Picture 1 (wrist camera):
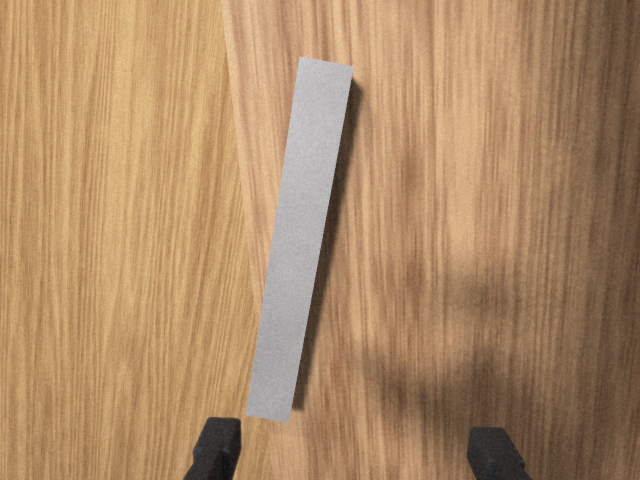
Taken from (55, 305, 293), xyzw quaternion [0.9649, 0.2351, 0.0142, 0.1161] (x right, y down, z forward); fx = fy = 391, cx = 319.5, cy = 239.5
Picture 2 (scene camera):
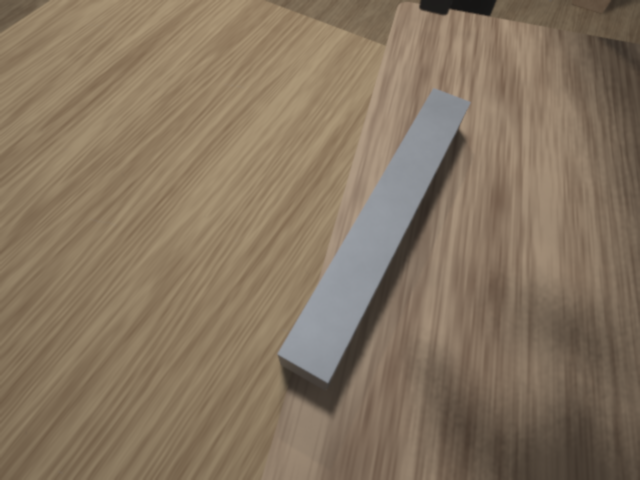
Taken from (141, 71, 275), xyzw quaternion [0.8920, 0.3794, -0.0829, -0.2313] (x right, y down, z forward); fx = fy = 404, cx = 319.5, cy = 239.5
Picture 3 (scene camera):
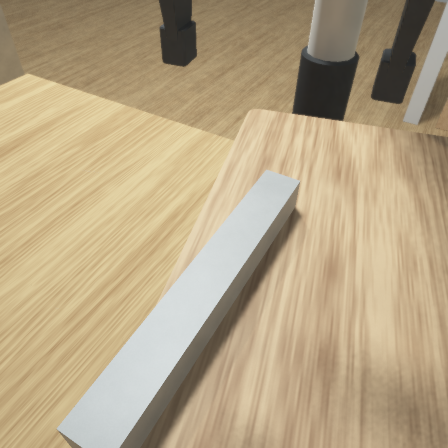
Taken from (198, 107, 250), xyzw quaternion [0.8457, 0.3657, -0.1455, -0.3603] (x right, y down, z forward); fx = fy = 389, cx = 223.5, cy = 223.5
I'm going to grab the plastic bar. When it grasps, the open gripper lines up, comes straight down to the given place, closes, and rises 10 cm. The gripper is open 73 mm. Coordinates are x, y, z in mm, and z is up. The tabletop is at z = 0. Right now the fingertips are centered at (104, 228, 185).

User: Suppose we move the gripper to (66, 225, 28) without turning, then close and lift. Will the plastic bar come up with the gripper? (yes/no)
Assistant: yes
